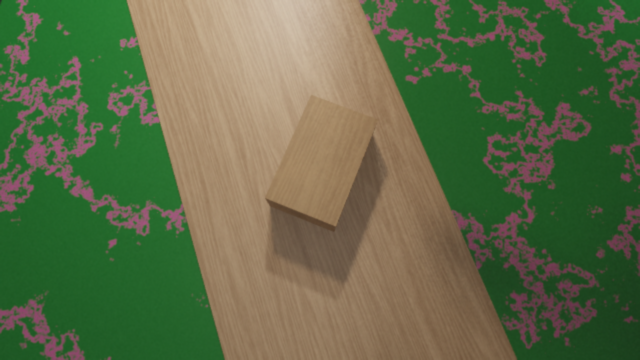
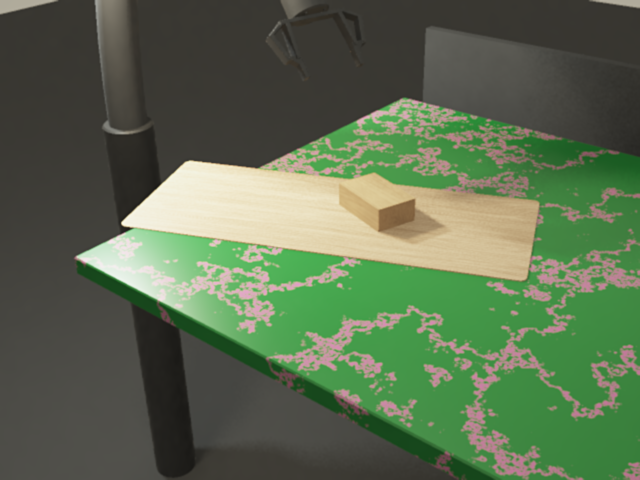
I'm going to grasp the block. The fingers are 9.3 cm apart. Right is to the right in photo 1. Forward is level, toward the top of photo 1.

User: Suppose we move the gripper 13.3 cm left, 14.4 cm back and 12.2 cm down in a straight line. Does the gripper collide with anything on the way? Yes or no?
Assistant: No
